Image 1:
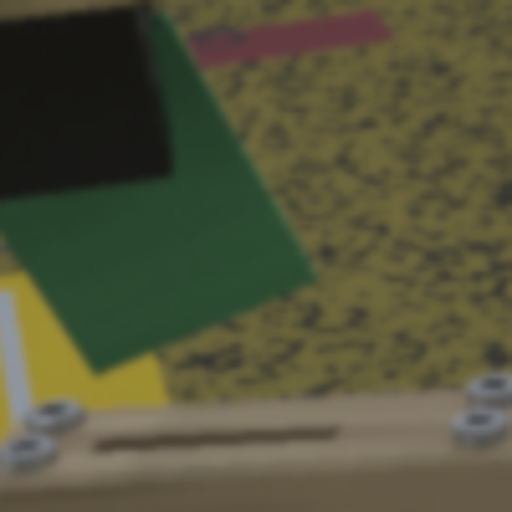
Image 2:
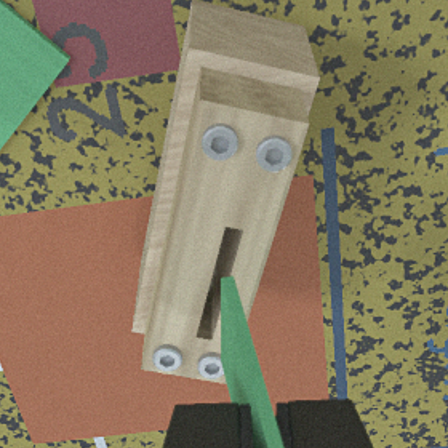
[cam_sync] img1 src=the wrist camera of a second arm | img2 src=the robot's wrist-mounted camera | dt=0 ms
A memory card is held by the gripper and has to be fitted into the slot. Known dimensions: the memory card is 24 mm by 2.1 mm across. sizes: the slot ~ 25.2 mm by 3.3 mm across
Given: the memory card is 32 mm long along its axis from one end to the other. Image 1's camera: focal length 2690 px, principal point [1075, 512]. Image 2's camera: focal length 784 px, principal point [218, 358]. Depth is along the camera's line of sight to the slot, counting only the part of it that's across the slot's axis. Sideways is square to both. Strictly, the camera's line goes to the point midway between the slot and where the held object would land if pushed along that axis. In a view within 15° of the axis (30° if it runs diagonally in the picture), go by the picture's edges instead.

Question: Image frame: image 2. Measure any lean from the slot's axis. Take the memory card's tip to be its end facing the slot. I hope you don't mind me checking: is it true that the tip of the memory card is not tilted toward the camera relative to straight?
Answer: No

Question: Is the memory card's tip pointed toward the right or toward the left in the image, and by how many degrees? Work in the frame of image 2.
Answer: Toward the left, 11°

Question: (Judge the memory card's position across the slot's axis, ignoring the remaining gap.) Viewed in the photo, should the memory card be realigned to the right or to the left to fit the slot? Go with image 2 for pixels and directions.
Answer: Left

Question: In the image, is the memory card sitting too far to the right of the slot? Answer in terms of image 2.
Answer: Yes

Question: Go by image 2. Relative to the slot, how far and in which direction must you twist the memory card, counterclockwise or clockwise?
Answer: Twist it 15° clockwise.

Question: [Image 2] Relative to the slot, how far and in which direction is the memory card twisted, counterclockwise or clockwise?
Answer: It's twisted 15° counterclockwise.

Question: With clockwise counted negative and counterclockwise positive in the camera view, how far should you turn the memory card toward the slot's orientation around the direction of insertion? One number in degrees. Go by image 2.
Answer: -15°

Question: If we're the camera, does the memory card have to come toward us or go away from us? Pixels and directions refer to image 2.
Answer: away from us
